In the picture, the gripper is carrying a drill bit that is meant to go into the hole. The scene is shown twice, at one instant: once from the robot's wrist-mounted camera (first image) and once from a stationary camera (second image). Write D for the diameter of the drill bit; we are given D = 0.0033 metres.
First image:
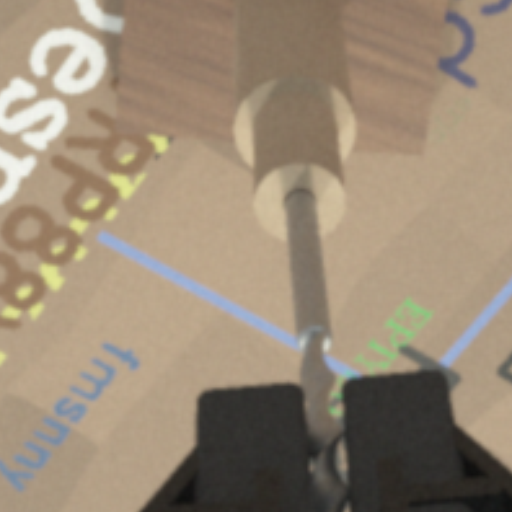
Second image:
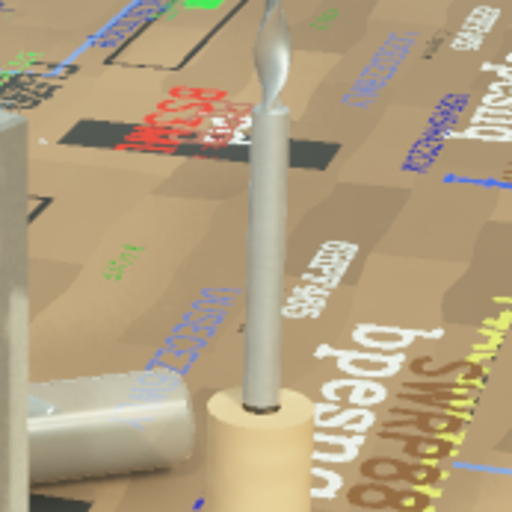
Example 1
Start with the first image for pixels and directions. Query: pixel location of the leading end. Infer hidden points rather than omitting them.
(300, 203)
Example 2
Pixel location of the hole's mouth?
(299, 203)
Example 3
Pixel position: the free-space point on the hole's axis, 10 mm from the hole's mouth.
(303, 255)
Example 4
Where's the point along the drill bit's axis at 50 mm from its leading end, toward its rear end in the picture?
(331, 500)
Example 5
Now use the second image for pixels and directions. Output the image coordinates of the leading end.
(261, 404)
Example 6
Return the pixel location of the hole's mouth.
(261, 406)
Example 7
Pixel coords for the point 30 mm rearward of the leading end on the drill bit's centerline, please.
(272, 72)
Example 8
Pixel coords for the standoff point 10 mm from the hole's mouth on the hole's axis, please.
(265, 302)
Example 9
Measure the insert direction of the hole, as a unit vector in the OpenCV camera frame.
[0.01, 0.92, 0.39]
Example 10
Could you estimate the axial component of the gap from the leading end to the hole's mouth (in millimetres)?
0.2 mm
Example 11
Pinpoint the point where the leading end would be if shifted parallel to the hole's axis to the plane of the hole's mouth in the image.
(261, 406)
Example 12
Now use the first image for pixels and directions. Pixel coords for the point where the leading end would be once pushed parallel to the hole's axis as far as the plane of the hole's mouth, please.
(300, 202)
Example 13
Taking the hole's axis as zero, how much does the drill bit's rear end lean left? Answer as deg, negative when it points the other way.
-1
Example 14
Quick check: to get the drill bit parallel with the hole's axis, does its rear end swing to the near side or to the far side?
Far side
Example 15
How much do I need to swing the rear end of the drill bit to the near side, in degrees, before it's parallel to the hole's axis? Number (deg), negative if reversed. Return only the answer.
-3
